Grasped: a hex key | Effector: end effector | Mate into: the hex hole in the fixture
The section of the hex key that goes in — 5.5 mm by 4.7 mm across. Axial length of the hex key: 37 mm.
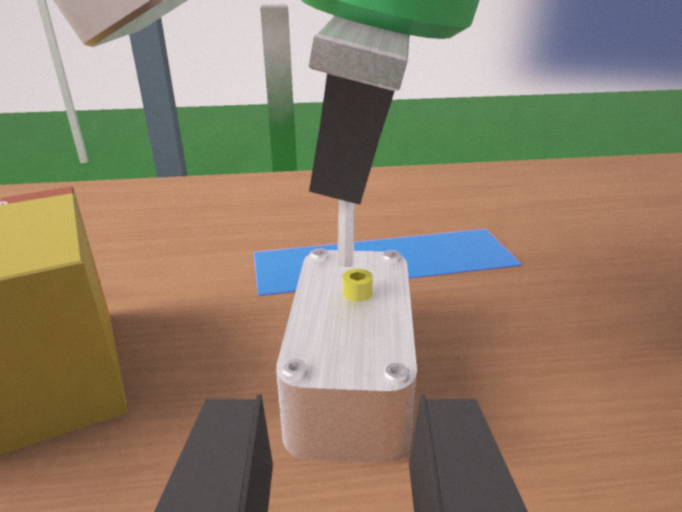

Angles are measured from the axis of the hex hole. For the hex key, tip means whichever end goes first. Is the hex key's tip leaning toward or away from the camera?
It's leaning toward the camera.

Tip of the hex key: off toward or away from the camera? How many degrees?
Toward, 22.8°

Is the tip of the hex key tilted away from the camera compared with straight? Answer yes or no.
no

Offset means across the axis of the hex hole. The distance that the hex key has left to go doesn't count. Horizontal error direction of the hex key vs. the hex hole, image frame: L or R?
L

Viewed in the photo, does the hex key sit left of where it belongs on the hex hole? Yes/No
Yes
